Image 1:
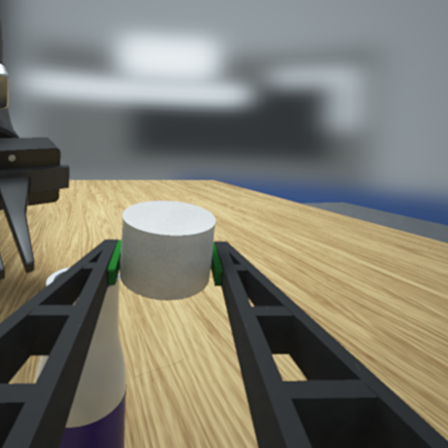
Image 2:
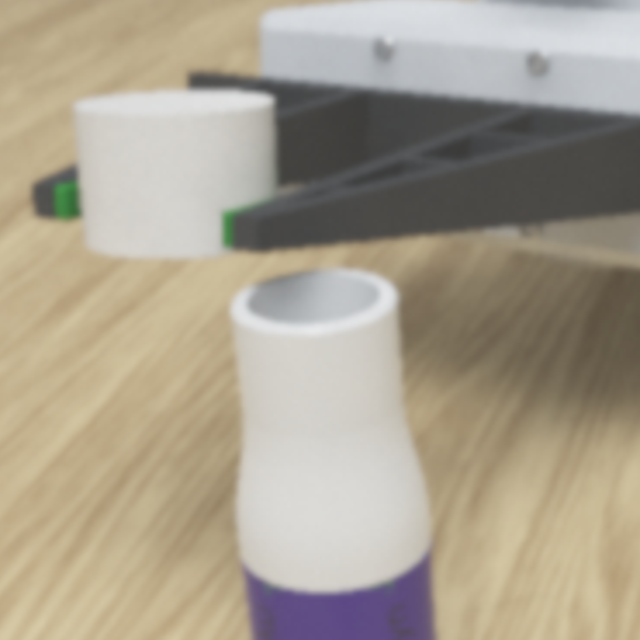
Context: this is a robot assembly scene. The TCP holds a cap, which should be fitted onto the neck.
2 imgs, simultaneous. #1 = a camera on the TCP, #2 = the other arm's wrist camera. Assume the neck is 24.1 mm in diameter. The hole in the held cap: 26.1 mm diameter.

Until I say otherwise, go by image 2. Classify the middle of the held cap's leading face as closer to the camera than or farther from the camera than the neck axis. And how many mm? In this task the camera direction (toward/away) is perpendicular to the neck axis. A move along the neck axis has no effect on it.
21.2 mm farther
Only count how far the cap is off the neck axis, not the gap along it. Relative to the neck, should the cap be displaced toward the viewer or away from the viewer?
Toward the viewer
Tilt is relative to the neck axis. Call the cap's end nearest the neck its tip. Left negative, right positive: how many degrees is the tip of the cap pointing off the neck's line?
-4°
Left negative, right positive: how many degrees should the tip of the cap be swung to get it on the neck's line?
4°
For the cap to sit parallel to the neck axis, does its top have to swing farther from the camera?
No
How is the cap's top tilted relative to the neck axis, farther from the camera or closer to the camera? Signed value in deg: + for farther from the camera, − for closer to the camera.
8
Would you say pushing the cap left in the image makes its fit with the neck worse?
Yes
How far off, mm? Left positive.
18.5 mm
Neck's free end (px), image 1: (84, 276)
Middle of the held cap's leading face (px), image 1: (165, 274)
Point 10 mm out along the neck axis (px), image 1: (84, 248)
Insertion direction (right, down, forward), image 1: [-0.04, 1.00, 0.04]
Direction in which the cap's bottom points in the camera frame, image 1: [-0.09, 0.98, 0.19]
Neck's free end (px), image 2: (313, 298)
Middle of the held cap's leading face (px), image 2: (182, 240)
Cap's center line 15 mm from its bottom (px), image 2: (176, 140)
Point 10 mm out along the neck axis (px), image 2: (307, 231)
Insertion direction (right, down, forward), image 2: [0.06, 0.86, 0.51]
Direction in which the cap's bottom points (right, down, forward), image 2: [0.02, 0.93, 0.38]
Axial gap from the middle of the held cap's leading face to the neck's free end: 3.3 mm
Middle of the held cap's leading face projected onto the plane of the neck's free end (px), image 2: (185, 260)
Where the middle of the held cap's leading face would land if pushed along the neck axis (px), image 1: (164, 283)
